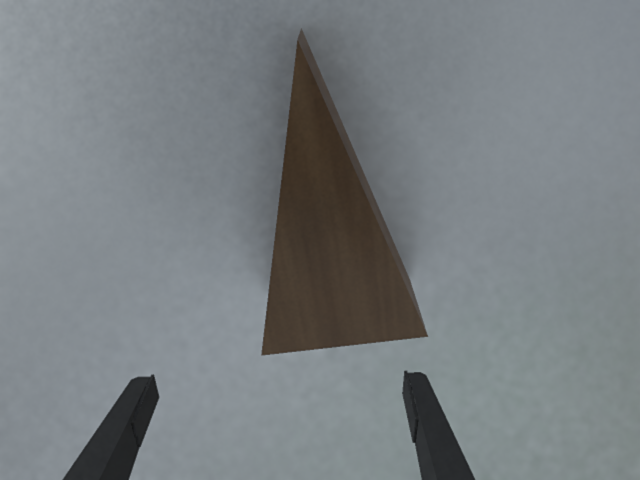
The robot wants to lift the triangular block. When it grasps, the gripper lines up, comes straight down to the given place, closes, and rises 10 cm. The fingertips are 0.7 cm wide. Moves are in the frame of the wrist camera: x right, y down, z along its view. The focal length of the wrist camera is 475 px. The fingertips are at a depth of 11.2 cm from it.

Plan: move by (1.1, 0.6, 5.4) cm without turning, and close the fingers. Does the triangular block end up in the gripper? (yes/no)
no

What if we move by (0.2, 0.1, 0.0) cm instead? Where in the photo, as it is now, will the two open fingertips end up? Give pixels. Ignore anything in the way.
(167, 387) and (413, 384)

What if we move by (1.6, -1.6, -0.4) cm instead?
(221, 321) and (477, 317)
